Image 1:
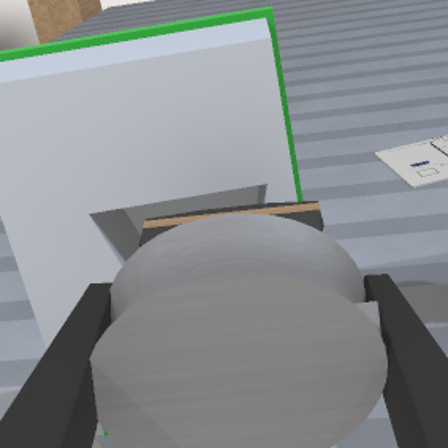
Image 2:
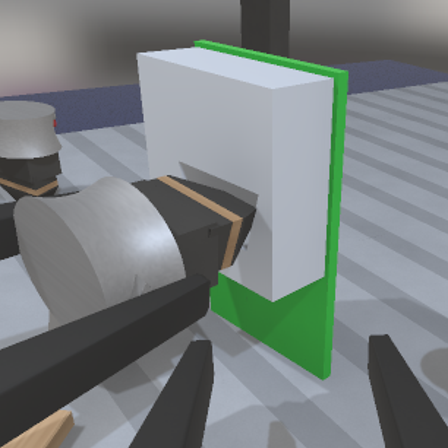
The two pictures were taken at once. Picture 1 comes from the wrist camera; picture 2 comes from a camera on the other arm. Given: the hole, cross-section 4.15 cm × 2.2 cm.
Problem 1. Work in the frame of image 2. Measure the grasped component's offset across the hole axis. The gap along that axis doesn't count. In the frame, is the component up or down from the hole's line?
It's down from the line in the frame.

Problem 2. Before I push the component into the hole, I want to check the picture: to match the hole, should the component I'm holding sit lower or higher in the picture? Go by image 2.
higher

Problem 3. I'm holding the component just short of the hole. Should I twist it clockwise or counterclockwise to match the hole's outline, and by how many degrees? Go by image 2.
Counterclockwise, 4 degrees.

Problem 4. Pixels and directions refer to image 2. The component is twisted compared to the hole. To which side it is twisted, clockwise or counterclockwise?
Clockwise

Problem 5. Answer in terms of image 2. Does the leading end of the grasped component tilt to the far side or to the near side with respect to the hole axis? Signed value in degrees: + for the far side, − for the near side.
0

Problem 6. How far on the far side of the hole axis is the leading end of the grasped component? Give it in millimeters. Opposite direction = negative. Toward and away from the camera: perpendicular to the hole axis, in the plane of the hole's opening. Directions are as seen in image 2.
-12.0

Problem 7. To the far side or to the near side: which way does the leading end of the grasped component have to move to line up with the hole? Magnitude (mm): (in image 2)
12.0 mm to the far side
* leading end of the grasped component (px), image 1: [236, 221]
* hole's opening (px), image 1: [187, 241]
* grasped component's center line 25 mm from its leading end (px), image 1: [237, 273]
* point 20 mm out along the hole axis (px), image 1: [182, 283]
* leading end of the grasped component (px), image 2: [240, 210]
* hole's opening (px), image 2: [217, 207]
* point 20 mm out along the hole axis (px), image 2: [166, 224]
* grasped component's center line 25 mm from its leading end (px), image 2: [174, 232]
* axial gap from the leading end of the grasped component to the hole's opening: 0.2 mm
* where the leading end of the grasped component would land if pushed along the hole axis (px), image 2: [240, 210]
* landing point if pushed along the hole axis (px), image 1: [236, 221]

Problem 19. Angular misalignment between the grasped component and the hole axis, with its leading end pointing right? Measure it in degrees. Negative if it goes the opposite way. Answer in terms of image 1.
0
